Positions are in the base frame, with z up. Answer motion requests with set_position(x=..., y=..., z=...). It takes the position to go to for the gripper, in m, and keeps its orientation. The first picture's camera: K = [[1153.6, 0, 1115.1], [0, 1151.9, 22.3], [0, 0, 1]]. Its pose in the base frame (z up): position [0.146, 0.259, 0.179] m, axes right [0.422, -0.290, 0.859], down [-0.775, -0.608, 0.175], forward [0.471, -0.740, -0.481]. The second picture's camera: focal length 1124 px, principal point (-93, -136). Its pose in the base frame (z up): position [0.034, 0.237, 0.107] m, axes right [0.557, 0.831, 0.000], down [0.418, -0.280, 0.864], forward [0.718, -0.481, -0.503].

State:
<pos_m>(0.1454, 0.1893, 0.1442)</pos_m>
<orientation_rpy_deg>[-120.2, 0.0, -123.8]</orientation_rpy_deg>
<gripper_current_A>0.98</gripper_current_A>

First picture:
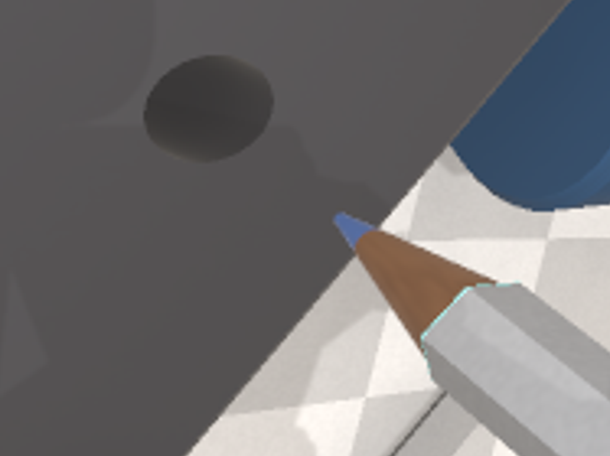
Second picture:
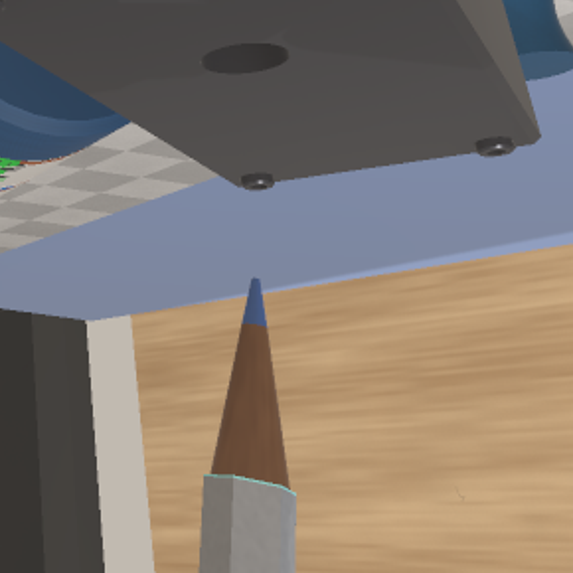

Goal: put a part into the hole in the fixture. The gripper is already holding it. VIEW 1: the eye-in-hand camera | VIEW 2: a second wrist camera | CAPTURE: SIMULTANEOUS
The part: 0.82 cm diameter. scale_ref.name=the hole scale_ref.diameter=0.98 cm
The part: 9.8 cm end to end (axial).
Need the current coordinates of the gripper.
(0.1454, 0.1893, 0.1442)
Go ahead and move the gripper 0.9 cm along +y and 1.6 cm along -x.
set_position(x=0.1294, y=0.1983, z=0.1442)
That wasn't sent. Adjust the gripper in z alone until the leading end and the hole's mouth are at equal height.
set_position(x=0.1454, y=0.1893, z=0.1203)
